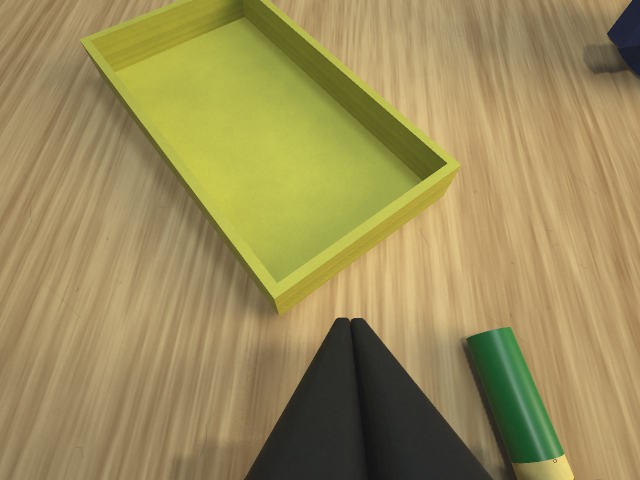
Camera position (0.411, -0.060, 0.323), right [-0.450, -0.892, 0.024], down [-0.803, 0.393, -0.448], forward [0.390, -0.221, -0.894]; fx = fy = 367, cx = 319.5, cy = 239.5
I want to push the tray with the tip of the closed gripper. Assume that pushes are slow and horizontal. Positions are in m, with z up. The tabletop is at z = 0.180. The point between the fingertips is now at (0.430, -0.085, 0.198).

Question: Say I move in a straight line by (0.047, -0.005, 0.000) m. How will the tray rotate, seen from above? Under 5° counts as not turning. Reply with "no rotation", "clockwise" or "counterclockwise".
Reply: no rotation
